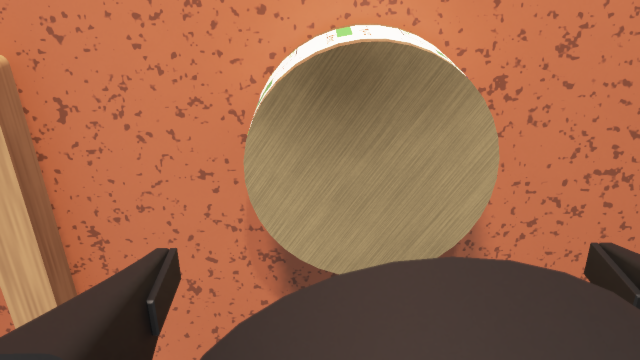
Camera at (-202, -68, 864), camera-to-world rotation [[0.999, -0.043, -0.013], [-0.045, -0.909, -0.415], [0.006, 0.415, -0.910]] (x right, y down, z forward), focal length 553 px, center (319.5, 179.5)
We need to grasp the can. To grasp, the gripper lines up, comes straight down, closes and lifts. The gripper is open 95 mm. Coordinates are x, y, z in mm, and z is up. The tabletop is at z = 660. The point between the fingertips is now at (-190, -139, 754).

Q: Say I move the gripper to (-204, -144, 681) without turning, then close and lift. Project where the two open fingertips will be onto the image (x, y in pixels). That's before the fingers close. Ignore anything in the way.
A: (188, 162) and (454, 159)

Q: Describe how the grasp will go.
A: A finger hits the can on the way in.
